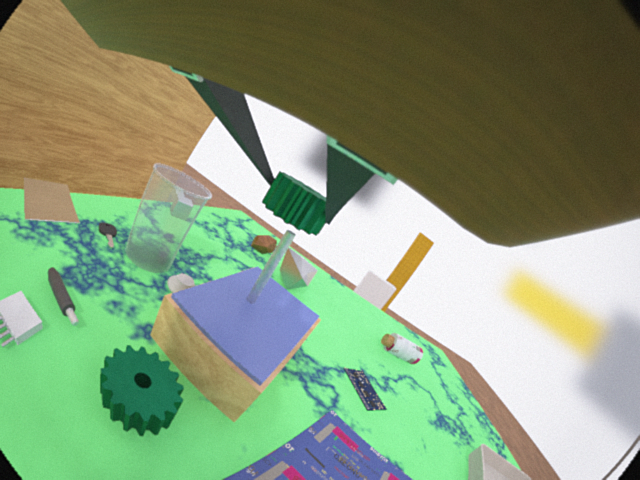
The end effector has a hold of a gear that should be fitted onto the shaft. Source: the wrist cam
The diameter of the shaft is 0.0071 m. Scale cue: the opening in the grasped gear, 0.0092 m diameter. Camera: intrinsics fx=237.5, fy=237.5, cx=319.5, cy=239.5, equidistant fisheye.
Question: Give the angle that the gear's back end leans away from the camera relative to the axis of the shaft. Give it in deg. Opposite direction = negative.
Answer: 0
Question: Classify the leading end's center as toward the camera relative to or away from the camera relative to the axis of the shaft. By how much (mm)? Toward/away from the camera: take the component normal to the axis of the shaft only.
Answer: Can't tell exactly from this view: probably between 3 mm away and 13 mm away. A closer look or another angle would help.
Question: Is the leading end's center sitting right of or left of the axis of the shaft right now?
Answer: Left
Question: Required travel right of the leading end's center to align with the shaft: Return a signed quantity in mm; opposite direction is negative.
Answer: 6
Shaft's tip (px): (291, 232)
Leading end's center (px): (290, 217)
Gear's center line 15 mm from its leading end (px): (302, 197)
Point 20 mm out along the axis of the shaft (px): (307, 205)
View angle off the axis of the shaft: 75 degrees
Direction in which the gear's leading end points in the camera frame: [-0.54, 0.81, 0.23]
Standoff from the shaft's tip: 7 mm
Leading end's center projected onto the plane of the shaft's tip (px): (284, 226)
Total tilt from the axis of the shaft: 0 degrees
